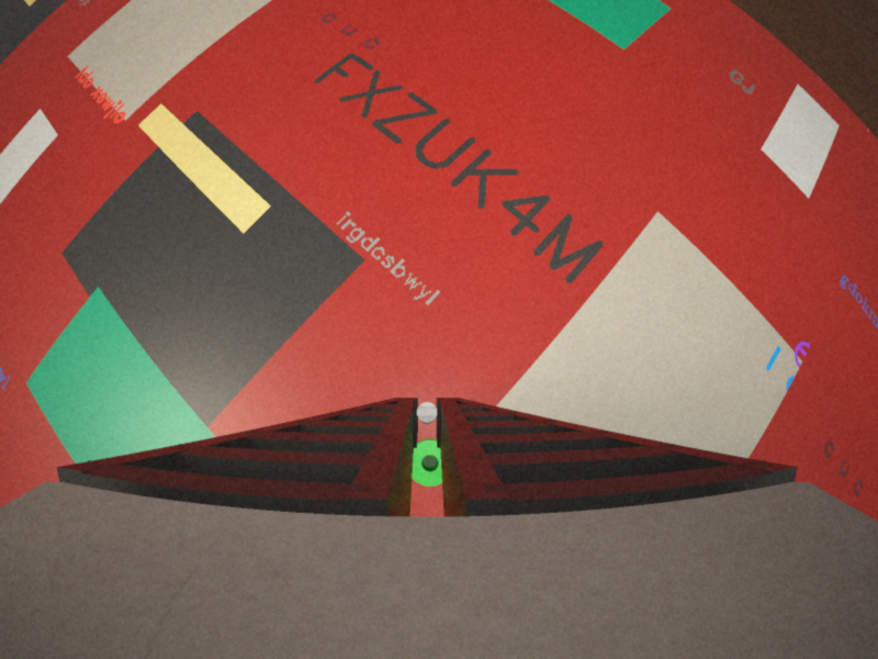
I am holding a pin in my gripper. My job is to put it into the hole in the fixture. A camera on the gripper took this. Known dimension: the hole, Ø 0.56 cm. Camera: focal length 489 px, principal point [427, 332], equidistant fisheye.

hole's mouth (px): [430, 463]
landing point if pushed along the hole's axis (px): [427, 417]
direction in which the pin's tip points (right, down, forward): [0.00, 0.20, 0.98]

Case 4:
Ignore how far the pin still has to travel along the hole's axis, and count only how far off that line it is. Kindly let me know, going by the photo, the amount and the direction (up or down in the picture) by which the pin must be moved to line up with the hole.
Down, 15.2 mm

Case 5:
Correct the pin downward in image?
Yes

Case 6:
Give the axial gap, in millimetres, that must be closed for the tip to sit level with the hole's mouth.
Unclear when looking along the axis: about 0 to 6 mm. A look from the side would help.
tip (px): [427, 417]

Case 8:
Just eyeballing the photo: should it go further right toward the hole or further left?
It should go further right.

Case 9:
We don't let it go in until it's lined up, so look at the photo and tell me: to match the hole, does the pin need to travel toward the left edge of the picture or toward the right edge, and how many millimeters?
Toward the right edge, 1.0 mm

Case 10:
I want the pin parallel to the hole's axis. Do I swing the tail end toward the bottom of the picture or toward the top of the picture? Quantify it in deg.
0°
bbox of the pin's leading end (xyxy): [420, 410, 433, 424]
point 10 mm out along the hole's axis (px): [430, 465]
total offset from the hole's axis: 15.2 mm
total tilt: 0°
